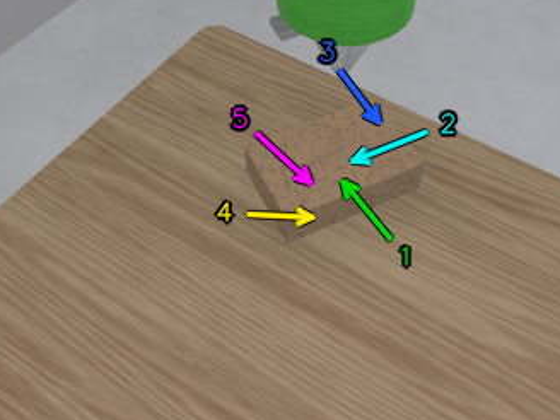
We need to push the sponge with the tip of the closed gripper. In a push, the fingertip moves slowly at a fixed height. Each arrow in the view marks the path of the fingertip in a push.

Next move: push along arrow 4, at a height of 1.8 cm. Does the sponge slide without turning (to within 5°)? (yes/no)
no

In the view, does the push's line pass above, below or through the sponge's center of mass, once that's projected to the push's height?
Below it

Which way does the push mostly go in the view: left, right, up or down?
right

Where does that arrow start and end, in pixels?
From (248, 214) to (312, 217)
